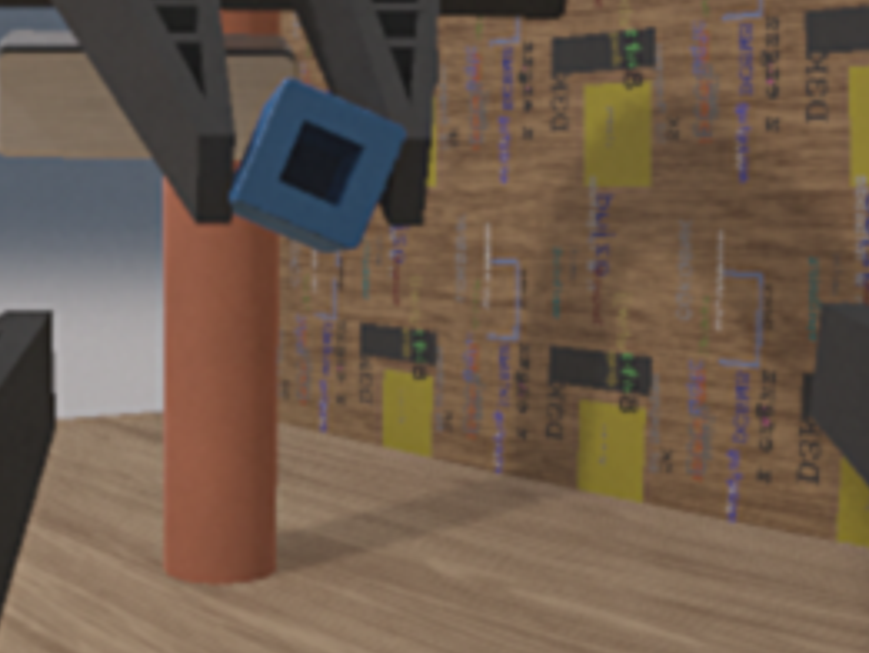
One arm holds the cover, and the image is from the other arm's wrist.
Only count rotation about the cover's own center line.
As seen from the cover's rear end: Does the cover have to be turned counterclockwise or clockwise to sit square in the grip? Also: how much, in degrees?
23.0 degrees clockwise
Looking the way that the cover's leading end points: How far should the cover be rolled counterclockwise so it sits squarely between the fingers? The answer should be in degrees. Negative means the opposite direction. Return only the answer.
-23.0
